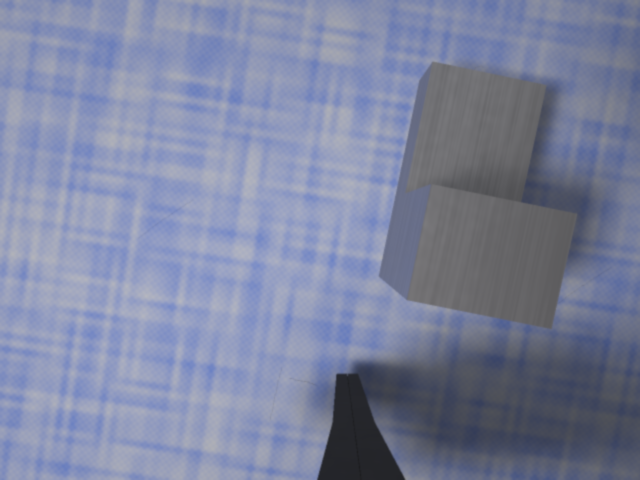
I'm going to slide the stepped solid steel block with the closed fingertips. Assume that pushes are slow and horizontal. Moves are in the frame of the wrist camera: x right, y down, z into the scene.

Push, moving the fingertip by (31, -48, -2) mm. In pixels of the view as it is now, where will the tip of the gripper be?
(431, 258)

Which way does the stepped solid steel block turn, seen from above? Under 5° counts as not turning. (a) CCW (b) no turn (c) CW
b
